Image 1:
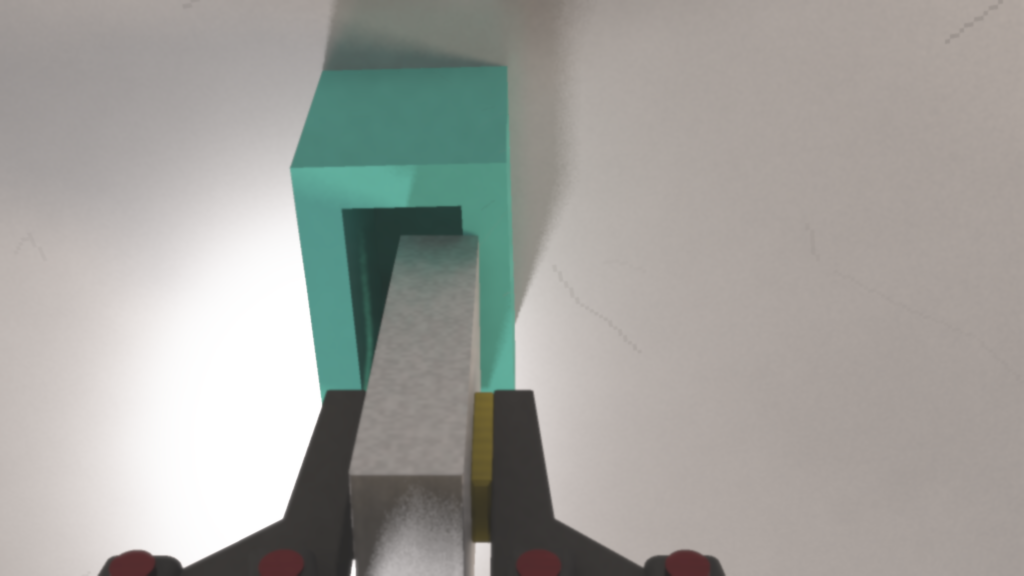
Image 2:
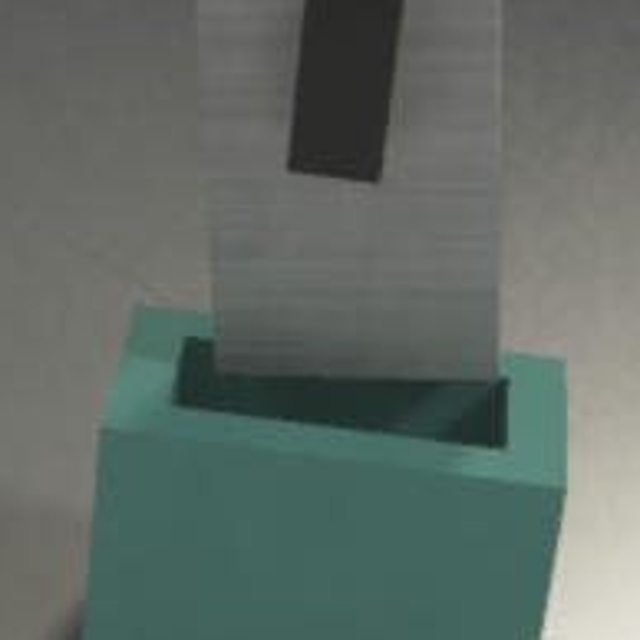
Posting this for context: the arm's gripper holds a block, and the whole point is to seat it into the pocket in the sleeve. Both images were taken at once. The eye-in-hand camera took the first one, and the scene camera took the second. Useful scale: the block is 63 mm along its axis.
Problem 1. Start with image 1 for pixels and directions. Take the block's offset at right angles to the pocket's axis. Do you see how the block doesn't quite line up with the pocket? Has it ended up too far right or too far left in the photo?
It's ended up too far right.
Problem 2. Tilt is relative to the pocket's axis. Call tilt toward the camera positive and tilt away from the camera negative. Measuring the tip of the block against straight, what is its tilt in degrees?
-8°
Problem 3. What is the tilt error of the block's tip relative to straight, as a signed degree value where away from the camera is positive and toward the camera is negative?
+8°
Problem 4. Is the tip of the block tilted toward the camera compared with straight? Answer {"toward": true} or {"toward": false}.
{"toward": false}
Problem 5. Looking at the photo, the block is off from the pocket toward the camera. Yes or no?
No
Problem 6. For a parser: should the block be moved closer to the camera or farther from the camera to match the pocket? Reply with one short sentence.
It should be moved closer to the camera.
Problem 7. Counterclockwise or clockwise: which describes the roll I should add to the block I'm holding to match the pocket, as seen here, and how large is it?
Counterclockwise, 2°.
